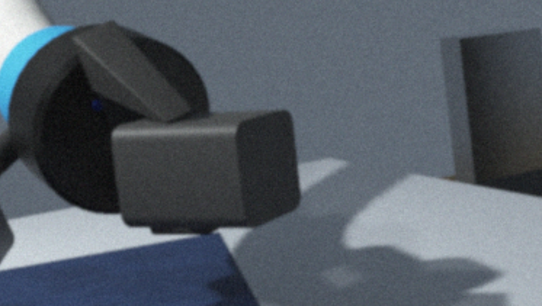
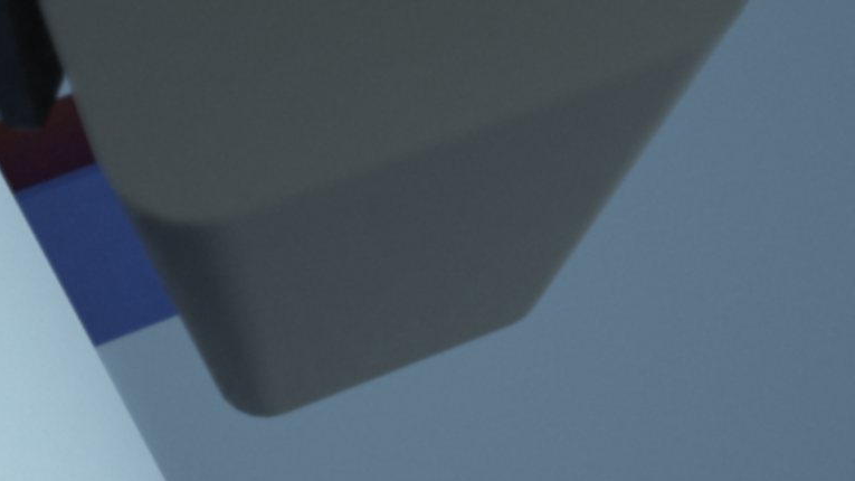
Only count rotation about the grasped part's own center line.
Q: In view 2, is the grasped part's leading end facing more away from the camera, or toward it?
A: away
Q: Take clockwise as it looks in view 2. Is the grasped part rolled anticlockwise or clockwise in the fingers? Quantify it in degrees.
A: 22 deg anticlockwise
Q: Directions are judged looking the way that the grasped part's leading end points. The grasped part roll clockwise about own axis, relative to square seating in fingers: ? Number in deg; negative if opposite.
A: -22
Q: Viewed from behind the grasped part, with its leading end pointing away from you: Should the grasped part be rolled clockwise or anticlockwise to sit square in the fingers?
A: clockwise
